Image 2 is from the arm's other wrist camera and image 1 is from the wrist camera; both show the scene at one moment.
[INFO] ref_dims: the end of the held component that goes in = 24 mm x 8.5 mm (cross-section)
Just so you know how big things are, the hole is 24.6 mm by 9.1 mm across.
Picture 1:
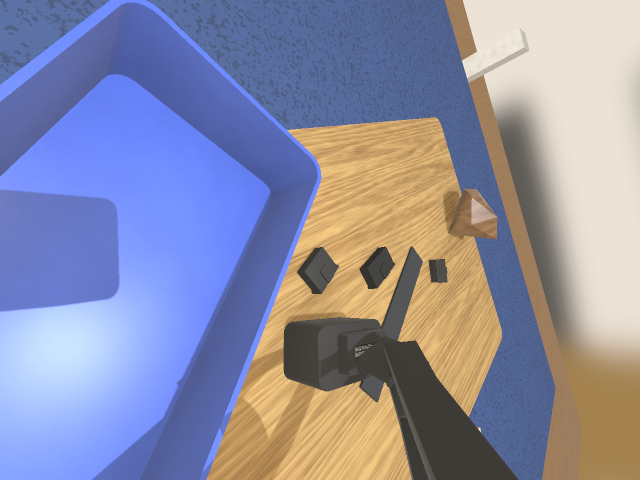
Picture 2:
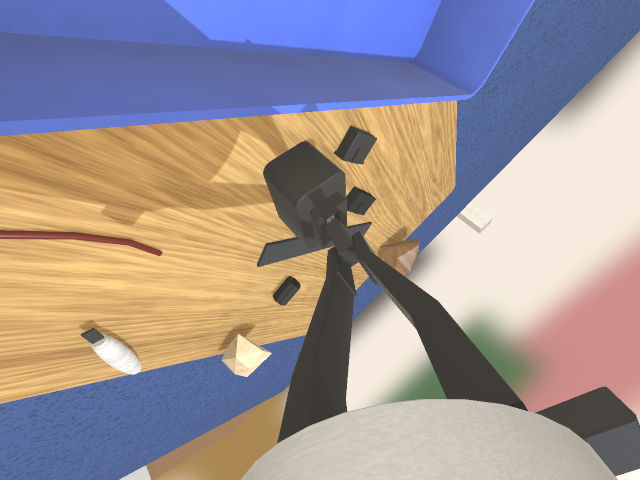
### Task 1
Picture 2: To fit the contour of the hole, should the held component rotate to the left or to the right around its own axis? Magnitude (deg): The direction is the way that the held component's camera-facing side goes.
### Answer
right, 22 degrees
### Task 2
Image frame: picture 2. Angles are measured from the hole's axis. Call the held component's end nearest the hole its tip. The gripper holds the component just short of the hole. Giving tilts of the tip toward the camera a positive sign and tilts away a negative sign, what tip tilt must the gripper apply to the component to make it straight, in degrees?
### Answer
+4°
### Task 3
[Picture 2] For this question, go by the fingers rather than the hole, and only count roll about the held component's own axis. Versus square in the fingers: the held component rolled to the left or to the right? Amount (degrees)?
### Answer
right, 1 degree
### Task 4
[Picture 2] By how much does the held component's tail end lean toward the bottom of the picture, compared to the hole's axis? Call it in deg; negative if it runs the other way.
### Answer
13
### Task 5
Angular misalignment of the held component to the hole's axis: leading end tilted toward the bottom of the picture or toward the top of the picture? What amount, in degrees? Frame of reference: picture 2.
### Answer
up, 13 degrees
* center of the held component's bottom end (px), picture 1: (372, 351)
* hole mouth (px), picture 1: (369, 351)
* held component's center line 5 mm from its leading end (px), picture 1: (380, 355)
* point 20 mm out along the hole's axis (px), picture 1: (399, 356)
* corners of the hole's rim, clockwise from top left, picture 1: (354, 345), (381, 340), (382, 356), (355, 363)
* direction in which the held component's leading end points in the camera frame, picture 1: [-0.66, -0.08, 0.75]
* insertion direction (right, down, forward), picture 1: [-0.67, 0.15, 0.73]
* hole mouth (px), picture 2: (334, 226)
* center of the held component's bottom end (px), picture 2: (337, 228)
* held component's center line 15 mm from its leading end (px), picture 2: (349, 249)
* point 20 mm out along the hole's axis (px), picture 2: (357, 249)
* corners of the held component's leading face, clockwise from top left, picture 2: (323, 226), (335, 217), (349, 231), (338, 239)
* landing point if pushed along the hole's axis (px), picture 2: (334, 226)
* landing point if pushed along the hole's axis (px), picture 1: (369, 351)
